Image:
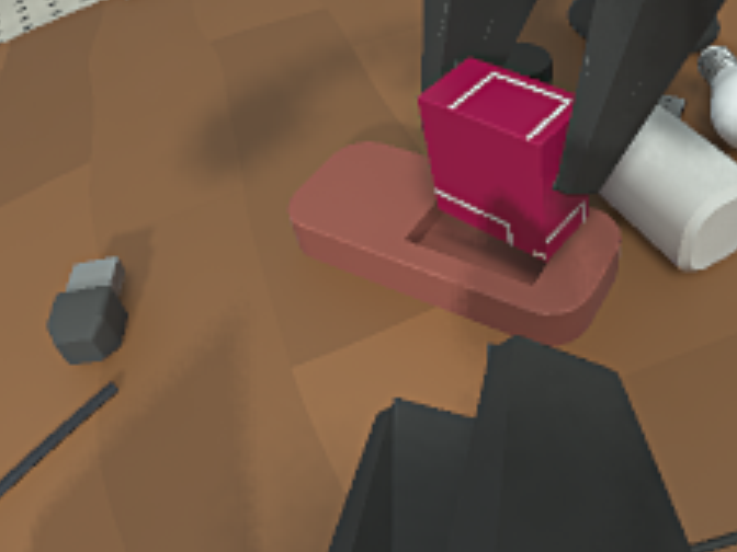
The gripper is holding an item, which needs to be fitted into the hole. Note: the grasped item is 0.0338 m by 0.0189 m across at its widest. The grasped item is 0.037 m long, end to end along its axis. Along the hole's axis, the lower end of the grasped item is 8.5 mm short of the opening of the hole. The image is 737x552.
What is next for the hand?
Swing the item's top 2° right, pivoting on its bottom. Twist it 9° counterclockwise, as seen from its top. Shift the item 7 mm left and 2 mm to the far side. Then guide it straight in.
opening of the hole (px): (487, 233)
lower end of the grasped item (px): (513, 212)
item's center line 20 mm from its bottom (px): (507, 153)
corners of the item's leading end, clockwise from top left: (439, 210), (483, 169), (589, 216), (546, 263)
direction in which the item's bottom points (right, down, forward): [0.06, 0.57, 0.82]
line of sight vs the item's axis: 45°
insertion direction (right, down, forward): [0.02, 0.60, 0.80]
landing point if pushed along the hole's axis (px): (514, 236)
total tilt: 3°
